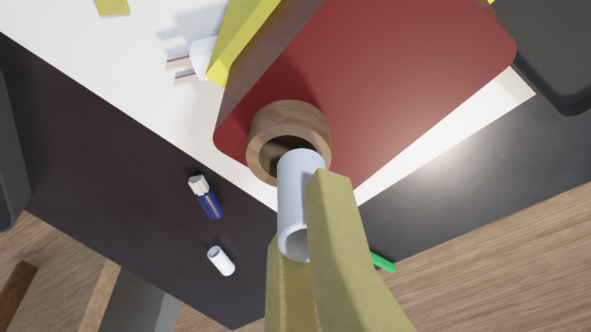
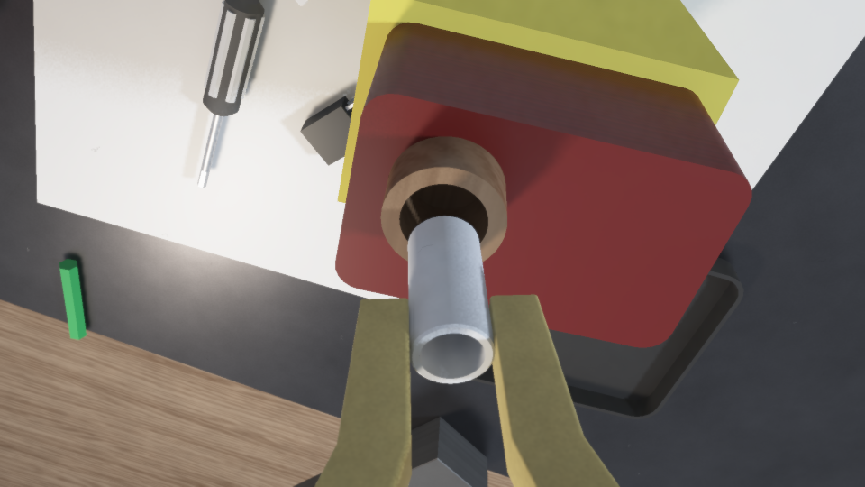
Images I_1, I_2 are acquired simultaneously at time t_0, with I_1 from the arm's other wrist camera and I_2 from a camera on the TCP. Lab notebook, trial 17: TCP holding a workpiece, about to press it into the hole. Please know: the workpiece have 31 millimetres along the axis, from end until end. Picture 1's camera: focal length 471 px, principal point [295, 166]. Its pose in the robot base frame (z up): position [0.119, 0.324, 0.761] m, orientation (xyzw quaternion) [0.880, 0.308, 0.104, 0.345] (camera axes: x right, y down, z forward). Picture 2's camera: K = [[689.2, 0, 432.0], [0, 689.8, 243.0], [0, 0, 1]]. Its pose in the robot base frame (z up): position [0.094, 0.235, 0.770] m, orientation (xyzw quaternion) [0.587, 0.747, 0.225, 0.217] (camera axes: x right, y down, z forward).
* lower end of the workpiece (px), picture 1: [301, 168]
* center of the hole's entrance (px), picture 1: [288, 158]
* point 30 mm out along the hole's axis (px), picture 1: [283, 237]
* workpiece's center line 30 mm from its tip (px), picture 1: [306, 242]
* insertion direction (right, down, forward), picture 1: [0.03, -0.67, 0.74]
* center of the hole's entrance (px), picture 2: [443, 222]
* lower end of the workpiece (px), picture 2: [443, 245]
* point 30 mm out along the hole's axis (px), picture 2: [435, 323]
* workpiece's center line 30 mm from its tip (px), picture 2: [452, 354]
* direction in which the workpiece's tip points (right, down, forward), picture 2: [-0.04, -0.61, 0.79]
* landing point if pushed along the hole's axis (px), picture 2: [444, 239]
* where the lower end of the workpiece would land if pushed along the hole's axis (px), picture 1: [301, 163]
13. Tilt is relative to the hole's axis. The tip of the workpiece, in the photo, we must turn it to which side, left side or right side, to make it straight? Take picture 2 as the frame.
right
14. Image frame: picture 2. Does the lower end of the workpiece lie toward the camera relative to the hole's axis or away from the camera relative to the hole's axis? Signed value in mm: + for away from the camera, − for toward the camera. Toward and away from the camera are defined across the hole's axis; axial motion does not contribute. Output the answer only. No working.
+4
